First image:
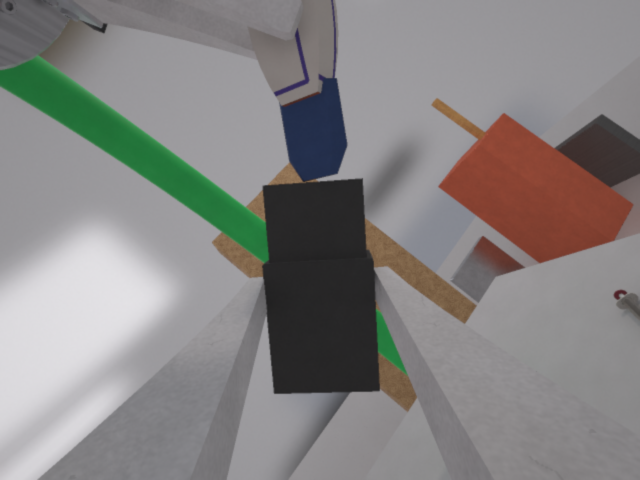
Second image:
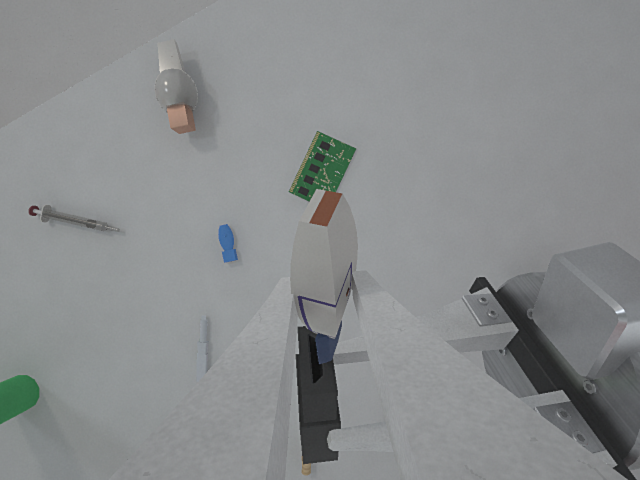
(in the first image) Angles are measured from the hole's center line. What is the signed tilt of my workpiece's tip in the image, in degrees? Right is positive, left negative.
5°
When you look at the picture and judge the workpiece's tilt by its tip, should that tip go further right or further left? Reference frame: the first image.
The tip should go further left.
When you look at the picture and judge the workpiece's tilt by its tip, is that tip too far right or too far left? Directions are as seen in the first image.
The tip is too far right.
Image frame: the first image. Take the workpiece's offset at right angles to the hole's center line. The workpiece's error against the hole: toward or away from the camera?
Toward
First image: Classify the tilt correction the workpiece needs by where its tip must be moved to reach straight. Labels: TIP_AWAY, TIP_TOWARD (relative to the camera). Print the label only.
TIP_AWAY
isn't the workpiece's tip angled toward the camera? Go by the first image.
yes
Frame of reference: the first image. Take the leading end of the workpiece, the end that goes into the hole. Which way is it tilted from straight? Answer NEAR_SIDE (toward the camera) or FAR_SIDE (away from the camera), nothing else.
NEAR_SIDE
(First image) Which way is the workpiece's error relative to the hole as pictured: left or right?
Right
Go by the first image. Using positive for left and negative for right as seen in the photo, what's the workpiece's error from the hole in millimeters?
-1.2 mm
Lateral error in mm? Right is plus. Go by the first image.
1.2 mm
